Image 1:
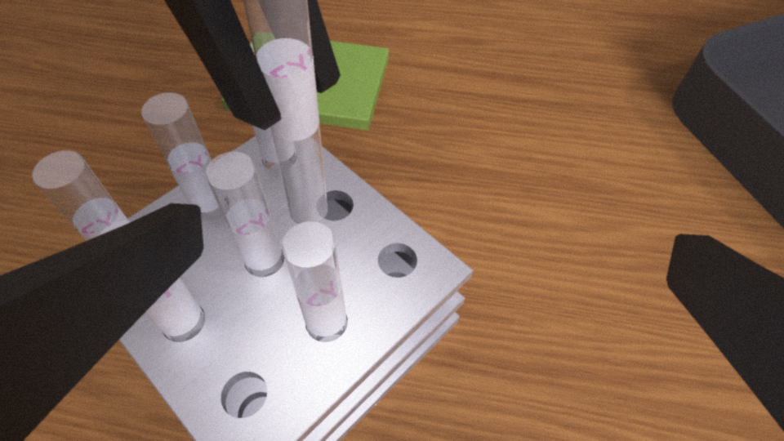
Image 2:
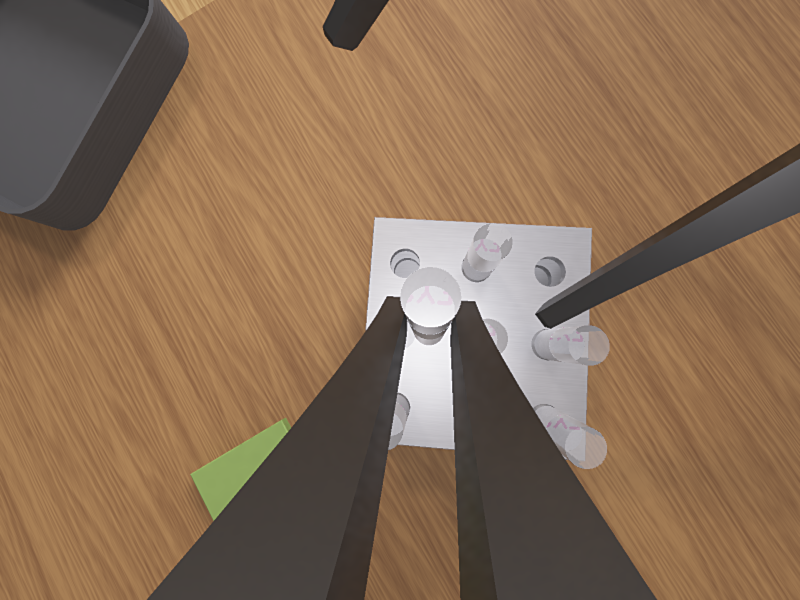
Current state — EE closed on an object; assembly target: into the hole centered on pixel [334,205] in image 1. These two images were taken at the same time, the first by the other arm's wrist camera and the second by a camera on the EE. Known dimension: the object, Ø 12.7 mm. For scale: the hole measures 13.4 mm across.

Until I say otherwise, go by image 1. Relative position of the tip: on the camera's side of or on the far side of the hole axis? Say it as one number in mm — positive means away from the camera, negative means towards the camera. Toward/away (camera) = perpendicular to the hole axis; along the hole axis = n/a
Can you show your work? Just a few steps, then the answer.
Tip at (308,210), hole at (334,205)
Gap along the axis ≈ 11.8 mm
Pushed straight in, it lands at (312,229)
Its miss has a component of 20.6 px towards the camera
Scale that way ≈ 2.33 px/mm
Offset = 20.6 / 2.33 = 8.8 mm
So: -8.8
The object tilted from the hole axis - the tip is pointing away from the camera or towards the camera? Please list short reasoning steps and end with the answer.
If it were straight, the object would be seen about 35° from end-on
It's seen about 33° from end-on
Its tail end leans 35 - 33 = 2° towards the camera, so its tip points away from the camera
So: Away
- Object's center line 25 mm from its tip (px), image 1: (301,164)
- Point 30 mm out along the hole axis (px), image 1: (327,149)
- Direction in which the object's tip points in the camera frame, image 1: [-0.05, 0.52, 0.85]
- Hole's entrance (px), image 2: (400,334)
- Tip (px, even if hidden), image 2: (428,330)
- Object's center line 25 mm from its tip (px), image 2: (429,324)
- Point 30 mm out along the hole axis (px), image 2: (394,332)
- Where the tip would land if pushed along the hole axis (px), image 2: (428,330)
